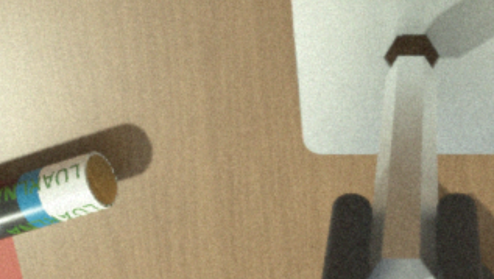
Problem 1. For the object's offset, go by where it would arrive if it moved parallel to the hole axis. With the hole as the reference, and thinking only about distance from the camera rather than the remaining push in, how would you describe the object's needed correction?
Closer to the camera
